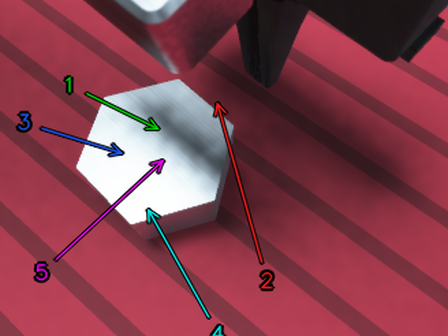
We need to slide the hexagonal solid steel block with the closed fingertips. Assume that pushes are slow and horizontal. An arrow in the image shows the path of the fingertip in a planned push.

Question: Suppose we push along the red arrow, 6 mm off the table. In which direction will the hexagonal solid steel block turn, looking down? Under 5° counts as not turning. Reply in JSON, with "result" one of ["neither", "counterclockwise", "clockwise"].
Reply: {"result": "counterclockwise"}
